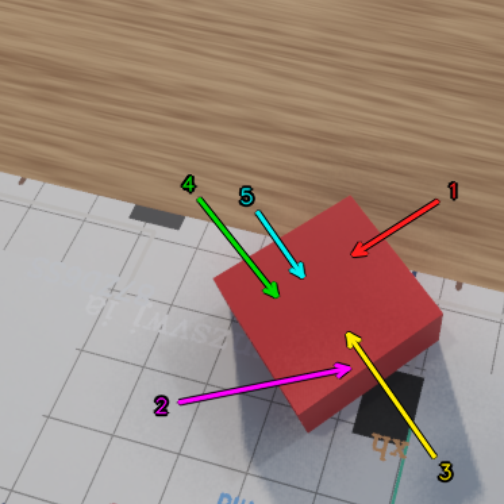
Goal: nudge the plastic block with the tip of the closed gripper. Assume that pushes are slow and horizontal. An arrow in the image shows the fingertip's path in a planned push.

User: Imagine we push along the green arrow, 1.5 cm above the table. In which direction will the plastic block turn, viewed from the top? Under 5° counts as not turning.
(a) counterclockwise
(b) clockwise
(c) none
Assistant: a
